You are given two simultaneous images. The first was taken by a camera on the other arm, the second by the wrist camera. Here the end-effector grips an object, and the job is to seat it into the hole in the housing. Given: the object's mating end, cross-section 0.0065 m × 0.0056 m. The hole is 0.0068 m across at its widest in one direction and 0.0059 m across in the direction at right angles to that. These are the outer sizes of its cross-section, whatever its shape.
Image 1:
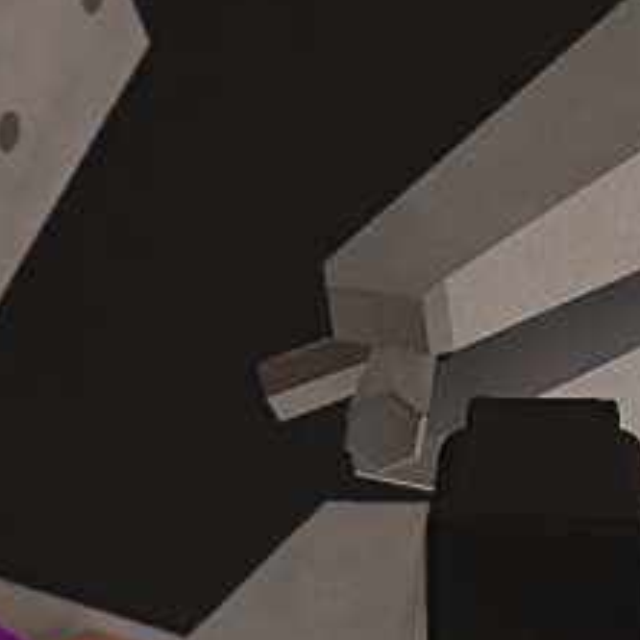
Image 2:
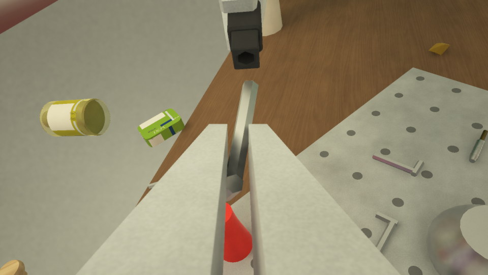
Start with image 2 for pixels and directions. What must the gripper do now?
Tilt the object's tail end 9.8° right and 2.5° closer to the camera, pivoting on its tip. Turn it 20.5° counterclockwise, as seen from its tail end. Shift the object 2 mm left and 12 mm closer to the camera. Then push it straight in.
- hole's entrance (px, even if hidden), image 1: (542, 458)
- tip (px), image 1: (384, 433)
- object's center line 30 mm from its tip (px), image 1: (404, 361)
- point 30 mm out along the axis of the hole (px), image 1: (544, 324)
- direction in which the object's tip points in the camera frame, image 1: [0.05, 0.28, -0.96]
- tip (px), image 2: (250, 84)
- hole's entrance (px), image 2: (245, 59)
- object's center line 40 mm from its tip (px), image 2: (233, 181)
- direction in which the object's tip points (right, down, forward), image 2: [0.16, -0.89, 0.42]
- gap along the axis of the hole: 2 mm
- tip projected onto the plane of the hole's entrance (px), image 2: (250, 79)
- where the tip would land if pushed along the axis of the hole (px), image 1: (381, 444)
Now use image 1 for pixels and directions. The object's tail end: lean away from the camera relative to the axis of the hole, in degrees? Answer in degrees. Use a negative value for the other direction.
10.1
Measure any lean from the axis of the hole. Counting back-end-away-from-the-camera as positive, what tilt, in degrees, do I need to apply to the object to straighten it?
-10.1 degrees
